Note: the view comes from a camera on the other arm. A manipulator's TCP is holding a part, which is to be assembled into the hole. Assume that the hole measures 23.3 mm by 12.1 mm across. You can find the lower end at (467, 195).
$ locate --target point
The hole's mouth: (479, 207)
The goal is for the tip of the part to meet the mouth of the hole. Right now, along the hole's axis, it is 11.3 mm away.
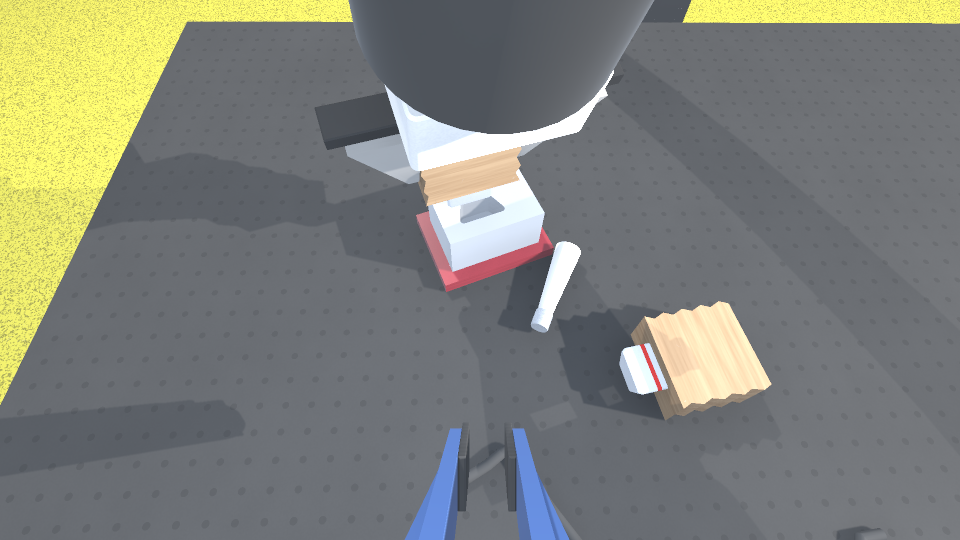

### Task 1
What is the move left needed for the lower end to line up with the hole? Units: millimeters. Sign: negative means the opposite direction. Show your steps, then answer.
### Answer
Lower end at (467, 195), hole at (479, 207)
Gap along the axis ≈ 11.3 mm
Pushed straight in, it lands at (467, 209)
Its miss has a component of 11.5 px left
Scale that way ≈ 2.04 px/mm
Offset = 11.5 / 2.04 = 5.6 mm
=> -5.6
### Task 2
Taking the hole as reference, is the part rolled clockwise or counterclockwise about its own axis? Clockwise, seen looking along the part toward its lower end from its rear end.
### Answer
clockwise
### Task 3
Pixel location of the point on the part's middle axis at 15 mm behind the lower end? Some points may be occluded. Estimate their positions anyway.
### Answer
(465, 172)
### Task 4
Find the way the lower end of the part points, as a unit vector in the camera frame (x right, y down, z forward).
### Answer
[0.01, 0.53, 0.85]
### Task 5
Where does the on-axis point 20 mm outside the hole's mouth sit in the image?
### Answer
(479, 180)
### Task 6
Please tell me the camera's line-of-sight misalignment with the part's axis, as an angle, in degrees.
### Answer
41
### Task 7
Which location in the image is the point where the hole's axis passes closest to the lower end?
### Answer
(479, 193)
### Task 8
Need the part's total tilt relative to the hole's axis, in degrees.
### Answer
3
